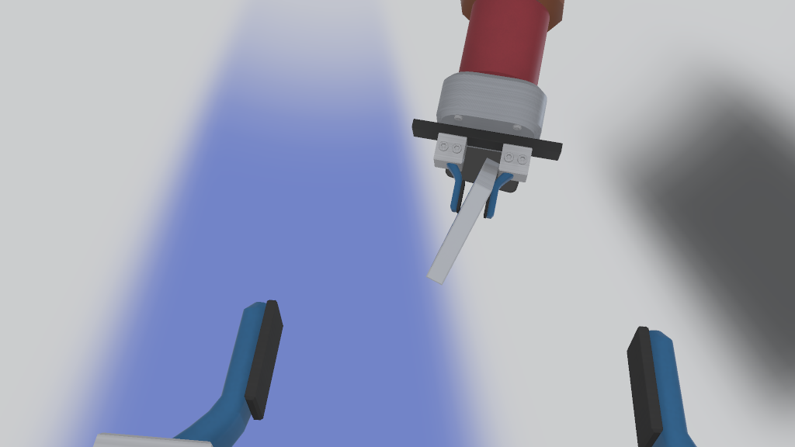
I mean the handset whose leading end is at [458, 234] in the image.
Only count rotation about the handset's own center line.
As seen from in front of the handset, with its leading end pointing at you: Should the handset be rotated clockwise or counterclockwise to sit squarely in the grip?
Counterclockwise
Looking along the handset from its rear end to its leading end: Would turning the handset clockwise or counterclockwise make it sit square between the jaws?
Clockwise
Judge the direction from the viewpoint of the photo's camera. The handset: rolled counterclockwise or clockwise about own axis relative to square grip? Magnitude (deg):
Clockwise, 17.2 degrees
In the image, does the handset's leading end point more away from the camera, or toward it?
Toward
